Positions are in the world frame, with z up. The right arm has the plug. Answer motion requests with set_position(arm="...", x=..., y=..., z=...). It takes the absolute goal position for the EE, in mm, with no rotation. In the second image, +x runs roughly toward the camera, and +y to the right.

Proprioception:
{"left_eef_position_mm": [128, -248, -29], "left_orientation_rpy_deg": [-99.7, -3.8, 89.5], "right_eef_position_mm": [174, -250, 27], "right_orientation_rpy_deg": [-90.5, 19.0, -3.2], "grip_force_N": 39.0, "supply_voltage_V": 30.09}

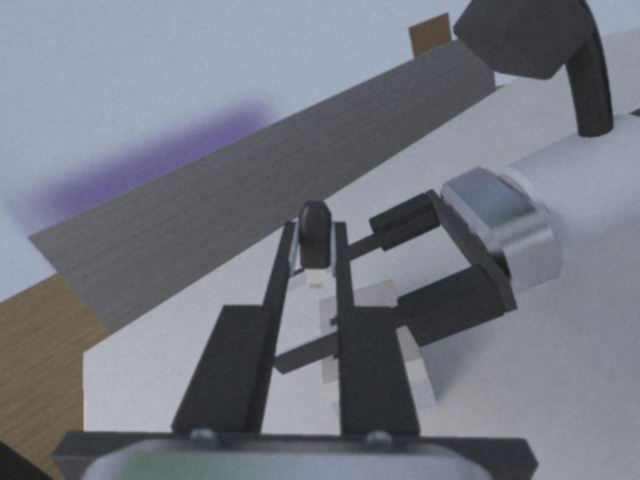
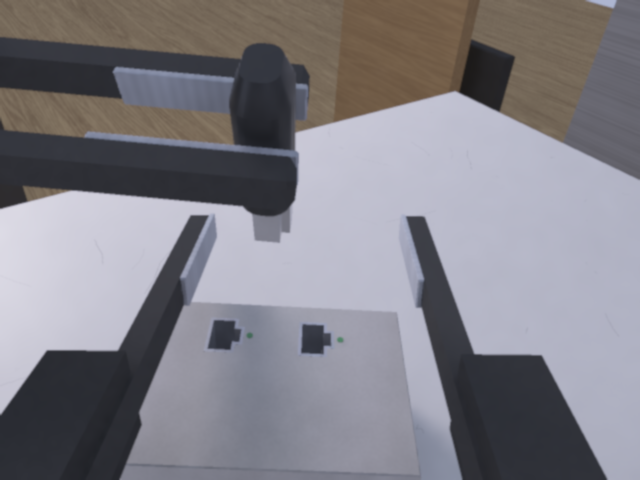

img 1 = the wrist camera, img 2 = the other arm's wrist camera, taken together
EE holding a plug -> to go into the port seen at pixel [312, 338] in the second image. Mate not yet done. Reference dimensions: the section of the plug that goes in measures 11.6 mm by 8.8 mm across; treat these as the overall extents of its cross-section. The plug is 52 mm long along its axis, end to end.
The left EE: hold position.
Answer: set_position(arm="left", x=128, y=-248, z=-29)
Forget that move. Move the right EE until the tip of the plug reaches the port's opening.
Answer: set_position(arm="right", x=176, y=-236, z=-15)
